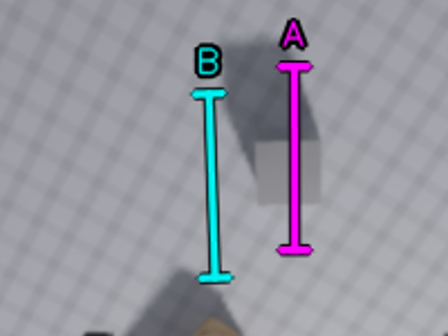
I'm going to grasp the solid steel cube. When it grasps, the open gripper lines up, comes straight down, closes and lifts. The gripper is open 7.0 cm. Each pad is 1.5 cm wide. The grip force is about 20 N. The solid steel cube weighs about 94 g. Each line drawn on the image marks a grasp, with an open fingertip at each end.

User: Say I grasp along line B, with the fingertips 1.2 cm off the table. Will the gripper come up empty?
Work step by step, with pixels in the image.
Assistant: Open fingertips: (215, 277) and (209, 93)
Way in: clear.
Between the pads: nothing. They close 0.9 cm to the side of it.
Answer: Yes
